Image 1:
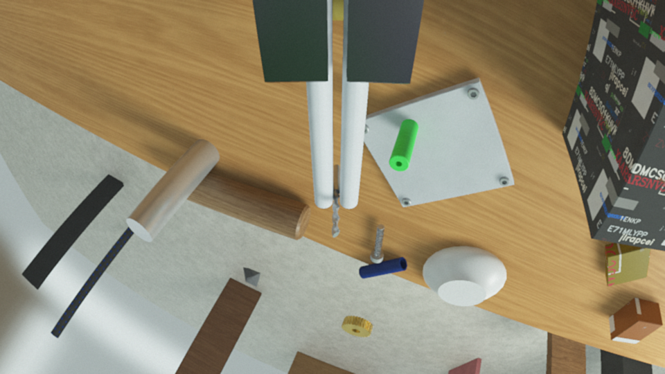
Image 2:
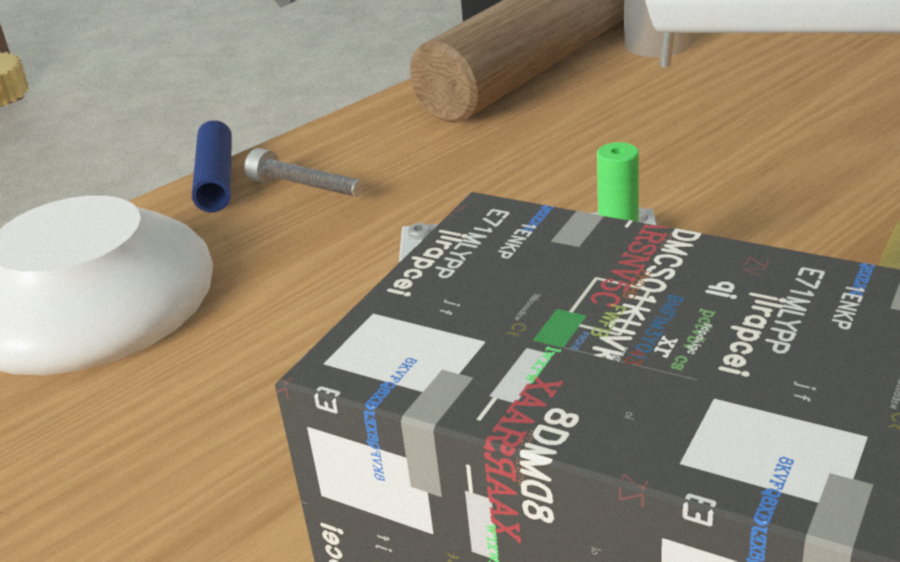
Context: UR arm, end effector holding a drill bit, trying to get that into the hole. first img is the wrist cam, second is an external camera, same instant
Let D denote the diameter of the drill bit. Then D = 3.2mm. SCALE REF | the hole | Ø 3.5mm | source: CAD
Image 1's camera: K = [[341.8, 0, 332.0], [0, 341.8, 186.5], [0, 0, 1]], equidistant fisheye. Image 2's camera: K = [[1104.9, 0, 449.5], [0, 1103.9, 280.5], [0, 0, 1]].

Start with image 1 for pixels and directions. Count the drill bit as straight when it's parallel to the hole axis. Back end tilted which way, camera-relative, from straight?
Toward the camera.
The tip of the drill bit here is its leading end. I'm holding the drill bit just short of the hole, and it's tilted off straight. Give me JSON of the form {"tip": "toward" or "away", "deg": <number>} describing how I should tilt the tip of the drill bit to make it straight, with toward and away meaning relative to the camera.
{"tip": "toward", "deg": 16}
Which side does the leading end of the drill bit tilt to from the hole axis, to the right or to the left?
Left
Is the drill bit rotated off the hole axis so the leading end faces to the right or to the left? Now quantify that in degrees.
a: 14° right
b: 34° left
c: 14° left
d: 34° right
c
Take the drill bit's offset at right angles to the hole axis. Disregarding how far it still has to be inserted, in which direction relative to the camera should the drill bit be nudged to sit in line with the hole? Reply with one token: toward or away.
toward
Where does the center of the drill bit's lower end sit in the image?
(336, 166)
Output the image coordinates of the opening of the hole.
(398, 164)
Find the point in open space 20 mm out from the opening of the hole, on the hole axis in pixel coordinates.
(390, 190)
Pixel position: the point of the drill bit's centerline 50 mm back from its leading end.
(335, 230)
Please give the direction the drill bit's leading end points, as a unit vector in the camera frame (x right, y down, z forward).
[0.02, -0.53, 0.85]
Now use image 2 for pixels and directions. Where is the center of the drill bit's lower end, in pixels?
(665, 64)
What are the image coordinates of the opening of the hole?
(617, 150)
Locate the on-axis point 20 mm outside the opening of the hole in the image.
(617, 77)
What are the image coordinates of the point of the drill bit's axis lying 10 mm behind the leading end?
(668, 35)
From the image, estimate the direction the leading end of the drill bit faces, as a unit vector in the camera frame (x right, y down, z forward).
[0.08, 0.57, 0.81]
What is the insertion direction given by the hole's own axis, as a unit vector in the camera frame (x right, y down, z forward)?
[0.09, 0.84, 0.54]
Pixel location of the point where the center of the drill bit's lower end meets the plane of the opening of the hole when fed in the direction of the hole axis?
(664, 105)
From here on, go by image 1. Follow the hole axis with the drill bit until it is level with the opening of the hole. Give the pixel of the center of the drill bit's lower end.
(343, 152)
